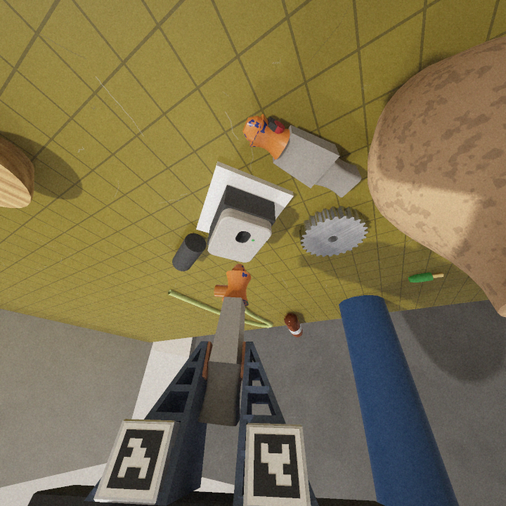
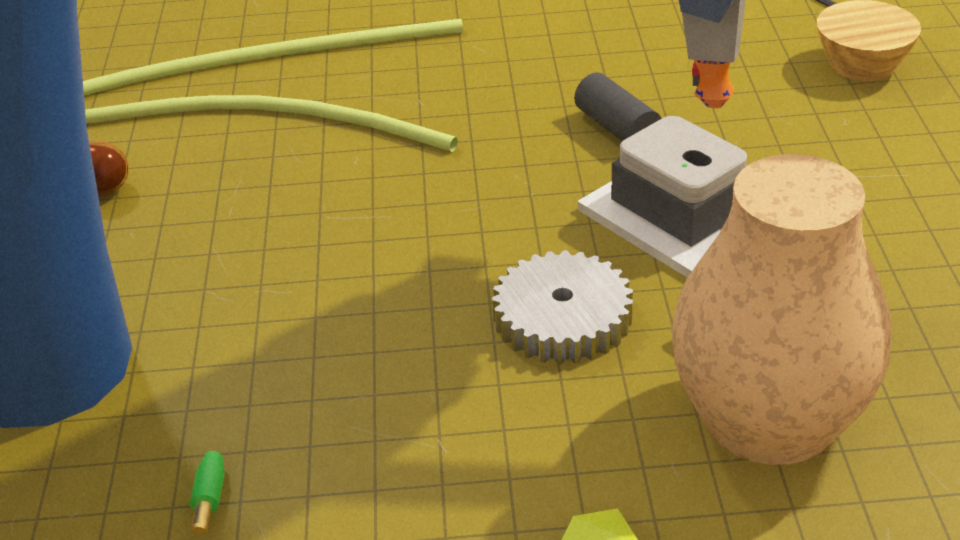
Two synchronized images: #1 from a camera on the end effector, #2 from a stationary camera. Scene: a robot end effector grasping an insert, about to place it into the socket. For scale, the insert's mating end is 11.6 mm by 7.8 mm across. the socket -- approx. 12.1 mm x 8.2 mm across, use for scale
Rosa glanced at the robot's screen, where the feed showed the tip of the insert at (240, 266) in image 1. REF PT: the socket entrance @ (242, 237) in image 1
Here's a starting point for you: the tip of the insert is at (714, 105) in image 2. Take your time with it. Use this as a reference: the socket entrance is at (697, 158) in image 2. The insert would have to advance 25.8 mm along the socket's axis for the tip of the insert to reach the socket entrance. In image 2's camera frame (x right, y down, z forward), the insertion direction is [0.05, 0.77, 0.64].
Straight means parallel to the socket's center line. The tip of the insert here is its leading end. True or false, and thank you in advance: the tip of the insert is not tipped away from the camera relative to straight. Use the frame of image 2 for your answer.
True

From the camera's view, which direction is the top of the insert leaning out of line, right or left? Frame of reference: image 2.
Left

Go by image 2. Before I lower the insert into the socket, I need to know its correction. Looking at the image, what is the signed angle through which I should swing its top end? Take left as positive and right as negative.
-4°

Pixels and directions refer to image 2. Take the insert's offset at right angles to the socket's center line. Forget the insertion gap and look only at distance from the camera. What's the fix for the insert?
Move it away from the camera.

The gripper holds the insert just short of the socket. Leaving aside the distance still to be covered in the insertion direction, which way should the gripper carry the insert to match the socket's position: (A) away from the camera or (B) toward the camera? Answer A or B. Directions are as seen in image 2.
A

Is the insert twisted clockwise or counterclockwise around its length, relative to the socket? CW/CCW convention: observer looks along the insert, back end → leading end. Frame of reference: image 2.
counterclockwise

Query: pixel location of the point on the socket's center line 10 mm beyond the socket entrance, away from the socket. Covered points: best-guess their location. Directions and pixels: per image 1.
(242, 249)

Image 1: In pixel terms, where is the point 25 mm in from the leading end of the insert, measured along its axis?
(234, 310)

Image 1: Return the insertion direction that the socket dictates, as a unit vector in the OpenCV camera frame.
[0.02, -0.82, 0.57]

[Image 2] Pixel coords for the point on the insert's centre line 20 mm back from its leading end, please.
(713, 58)

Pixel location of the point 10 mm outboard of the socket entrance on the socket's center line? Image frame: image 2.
(698, 137)

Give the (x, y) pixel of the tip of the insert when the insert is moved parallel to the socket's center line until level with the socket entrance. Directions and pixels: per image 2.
(710, 160)

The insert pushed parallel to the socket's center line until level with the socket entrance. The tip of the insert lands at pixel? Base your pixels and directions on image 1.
(242, 232)

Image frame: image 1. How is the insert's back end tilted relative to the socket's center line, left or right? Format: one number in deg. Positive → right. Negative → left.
-3

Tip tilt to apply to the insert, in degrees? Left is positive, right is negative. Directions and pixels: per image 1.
+3°
